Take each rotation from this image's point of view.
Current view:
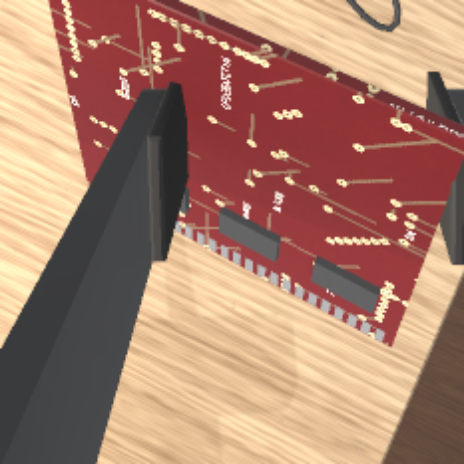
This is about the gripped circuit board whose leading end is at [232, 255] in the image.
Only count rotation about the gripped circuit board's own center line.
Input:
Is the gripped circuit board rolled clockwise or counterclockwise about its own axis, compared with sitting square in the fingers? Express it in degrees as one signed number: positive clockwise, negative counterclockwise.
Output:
25
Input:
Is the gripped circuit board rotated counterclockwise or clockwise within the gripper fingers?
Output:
clockwise
